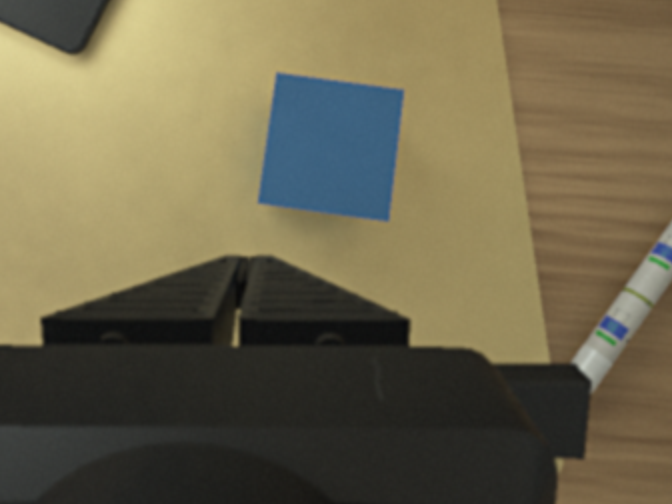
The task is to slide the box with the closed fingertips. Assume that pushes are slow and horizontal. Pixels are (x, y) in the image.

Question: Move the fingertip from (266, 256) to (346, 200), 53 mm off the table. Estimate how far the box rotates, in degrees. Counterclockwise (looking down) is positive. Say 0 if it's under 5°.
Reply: 16

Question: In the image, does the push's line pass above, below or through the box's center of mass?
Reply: Below it

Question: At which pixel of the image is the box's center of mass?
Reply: (325, 151)

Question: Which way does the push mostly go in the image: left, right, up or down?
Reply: right
